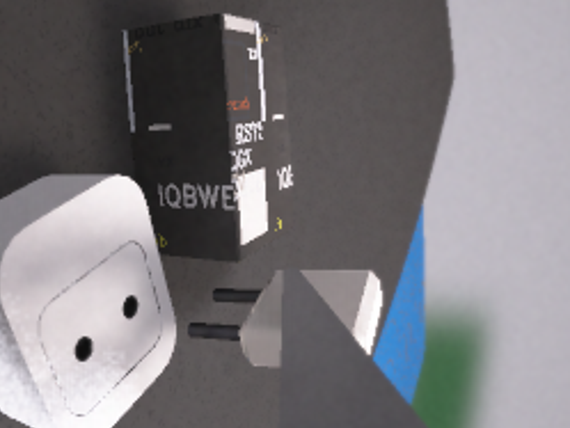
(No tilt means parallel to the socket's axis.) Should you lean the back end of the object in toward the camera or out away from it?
toward
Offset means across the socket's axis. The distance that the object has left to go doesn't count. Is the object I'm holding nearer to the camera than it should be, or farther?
It's farther than it should be.
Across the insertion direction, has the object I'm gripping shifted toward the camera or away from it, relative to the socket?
It has shifted away from the camera.
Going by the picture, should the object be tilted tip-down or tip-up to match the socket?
tip-up
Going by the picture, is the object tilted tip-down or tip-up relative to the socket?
tip-down
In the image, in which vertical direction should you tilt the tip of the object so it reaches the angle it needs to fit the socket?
Up
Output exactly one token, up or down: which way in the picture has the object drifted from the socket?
up
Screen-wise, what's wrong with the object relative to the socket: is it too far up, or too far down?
It's too far up on the screen.
